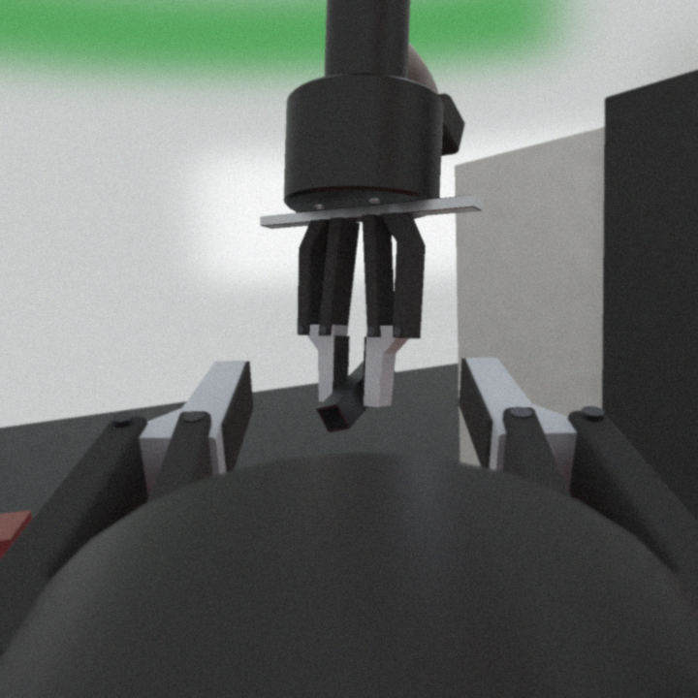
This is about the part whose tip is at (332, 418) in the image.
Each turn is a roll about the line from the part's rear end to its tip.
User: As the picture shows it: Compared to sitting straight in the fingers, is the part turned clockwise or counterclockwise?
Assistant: counterclockwise
